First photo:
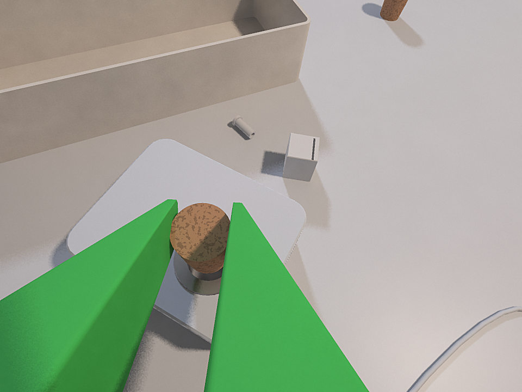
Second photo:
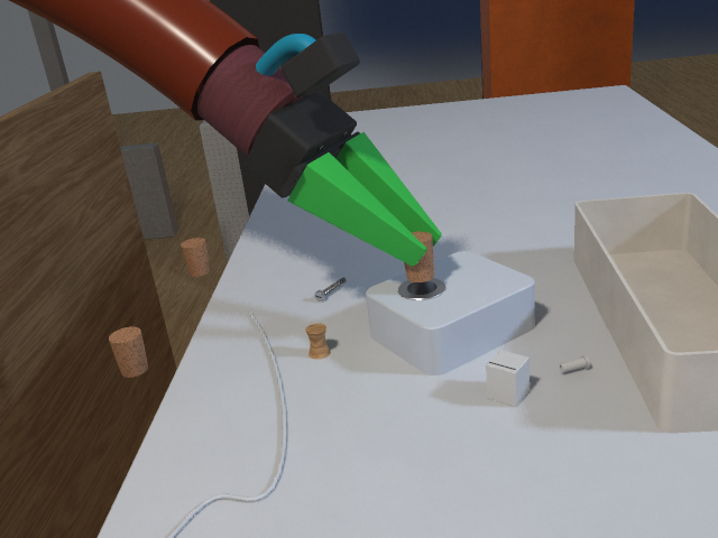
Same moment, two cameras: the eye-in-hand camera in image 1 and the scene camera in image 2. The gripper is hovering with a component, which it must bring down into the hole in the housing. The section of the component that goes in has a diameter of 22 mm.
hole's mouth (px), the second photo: (421, 287)
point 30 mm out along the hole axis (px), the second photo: (418, 250)
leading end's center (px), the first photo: (208, 252)
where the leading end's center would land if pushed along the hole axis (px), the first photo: (209, 258)
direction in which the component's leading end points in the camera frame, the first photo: [-0.06, 0.43, 0.90]
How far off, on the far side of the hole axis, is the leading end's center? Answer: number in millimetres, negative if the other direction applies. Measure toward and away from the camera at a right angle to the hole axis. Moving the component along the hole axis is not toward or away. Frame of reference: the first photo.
0
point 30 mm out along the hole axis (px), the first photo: (204, 236)
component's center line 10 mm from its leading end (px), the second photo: (419, 264)
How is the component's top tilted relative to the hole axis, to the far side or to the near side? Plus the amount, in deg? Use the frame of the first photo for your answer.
near side, 3°
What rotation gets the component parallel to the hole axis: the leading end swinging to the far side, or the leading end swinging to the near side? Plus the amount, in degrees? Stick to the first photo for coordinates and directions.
near side, 3°
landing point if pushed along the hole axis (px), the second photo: (421, 287)
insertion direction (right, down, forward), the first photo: [-0.07, 0.47, 0.88]
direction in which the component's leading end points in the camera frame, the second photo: [0.15, 0.91, 0.40]
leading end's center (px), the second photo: (420, 276)
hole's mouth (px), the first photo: (209, 258)
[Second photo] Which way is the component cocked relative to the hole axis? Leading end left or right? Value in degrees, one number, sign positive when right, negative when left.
3
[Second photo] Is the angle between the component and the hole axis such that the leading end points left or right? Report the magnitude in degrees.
right, 3°
